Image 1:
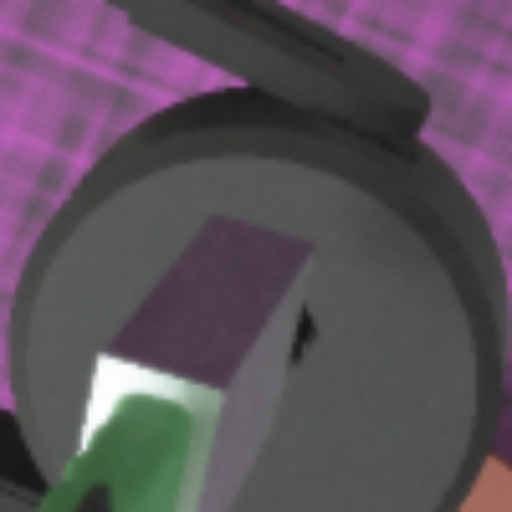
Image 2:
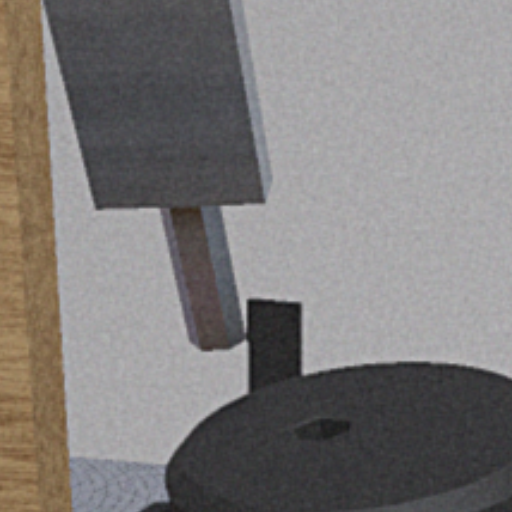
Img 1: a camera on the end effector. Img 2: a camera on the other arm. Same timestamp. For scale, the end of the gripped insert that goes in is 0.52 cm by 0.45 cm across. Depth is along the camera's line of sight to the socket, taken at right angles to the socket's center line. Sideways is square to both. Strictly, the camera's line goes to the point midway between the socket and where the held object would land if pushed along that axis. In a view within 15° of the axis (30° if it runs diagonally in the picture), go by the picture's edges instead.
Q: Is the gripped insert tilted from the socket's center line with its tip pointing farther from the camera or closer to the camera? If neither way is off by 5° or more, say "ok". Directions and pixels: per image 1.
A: ok
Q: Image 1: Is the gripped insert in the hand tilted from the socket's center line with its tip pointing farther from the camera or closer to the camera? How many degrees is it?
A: Closer, 2.4°
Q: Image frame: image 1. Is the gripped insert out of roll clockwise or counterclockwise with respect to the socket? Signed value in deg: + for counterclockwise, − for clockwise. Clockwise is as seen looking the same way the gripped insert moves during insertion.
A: 19.9
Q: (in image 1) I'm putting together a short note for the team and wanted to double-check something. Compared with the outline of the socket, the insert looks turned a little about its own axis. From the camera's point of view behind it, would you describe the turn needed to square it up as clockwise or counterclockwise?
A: Clockwise
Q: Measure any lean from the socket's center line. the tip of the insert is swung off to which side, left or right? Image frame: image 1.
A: right
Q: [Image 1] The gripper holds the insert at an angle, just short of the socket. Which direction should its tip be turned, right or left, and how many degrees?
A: Left, 2.9 degrees
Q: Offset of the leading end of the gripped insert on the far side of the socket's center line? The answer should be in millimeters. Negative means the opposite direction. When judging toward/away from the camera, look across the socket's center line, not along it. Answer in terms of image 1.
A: -8
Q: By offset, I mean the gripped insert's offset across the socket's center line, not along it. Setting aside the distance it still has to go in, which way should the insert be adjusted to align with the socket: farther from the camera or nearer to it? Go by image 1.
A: Farther
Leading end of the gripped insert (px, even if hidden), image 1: (279, 267)
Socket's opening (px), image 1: (279, 329)
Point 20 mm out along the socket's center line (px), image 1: (247, 406)
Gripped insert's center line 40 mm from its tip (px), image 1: (162, 445)
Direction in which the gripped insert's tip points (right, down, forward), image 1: [0.03, -0.41, 0.91]
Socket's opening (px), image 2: (322, 427)
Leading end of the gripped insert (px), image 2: (218, 341)
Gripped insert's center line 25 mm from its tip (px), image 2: (159, 63)
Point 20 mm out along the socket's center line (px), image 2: (282, 228)
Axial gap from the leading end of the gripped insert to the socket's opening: 10 mm
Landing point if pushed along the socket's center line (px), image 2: (240, 437)
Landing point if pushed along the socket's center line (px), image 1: (294, 234)
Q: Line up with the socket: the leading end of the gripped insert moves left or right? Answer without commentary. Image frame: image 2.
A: Right
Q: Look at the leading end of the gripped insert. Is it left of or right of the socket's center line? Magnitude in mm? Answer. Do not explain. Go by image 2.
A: Left, 8 mm
